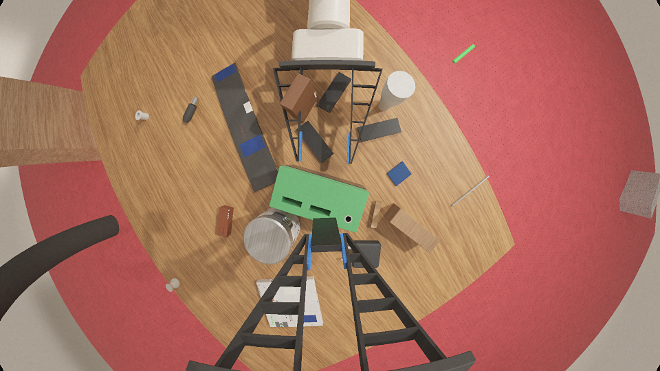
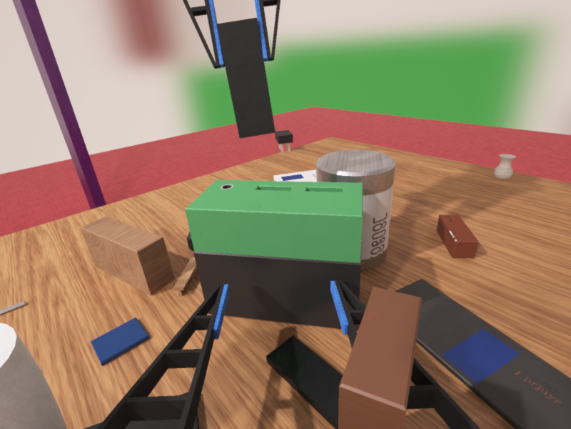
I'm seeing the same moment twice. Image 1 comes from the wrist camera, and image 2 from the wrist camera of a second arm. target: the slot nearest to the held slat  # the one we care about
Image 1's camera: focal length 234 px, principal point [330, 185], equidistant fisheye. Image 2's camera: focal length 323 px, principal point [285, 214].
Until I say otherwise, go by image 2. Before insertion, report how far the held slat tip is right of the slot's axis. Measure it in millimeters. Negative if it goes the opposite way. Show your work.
Tip at [257, 135], slot at [274, 188]
Gap along the axis ≈ 33.1 mm
Pushed straight in, it lands at [262, 188]
Its miss has a component of 11.1 px left
Scale that way ≈ 1.6 px/mm
Offset = 11.1 / 1.6 = 6.9 mm
Answer: -6.9

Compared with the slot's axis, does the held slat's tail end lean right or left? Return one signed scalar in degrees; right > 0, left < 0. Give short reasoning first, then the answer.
Tip at [257, 135]
50 mm back along its center line: [239, 38]
If it were straight, that would be at [247, 36]
The difference has a component of 8.0 px left
At about 1.95 px/mm, that's 8.0 / 1.95 = 4.1 mm
Its tail end leans asin(4.1 / 50) = 5° that way, so its tip points right
Answer: -5

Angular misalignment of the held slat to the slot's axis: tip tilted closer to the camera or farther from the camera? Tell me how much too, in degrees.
Closer, 5°

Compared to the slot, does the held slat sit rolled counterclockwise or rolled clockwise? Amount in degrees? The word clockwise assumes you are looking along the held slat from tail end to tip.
Counterclockwise, 18°

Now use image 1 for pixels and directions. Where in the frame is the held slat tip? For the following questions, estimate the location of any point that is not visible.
[324, 220]

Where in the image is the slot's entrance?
[319, 210]

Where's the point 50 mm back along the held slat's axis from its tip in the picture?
[326, 244]

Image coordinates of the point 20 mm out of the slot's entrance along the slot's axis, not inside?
[318, 215]

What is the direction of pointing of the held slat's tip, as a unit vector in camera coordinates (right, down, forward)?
[-0.05, -0.19, 0.98]

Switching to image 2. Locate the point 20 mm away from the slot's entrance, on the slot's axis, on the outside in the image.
[271, 156]

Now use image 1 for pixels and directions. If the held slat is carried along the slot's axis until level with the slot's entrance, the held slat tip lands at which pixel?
[326, 212]
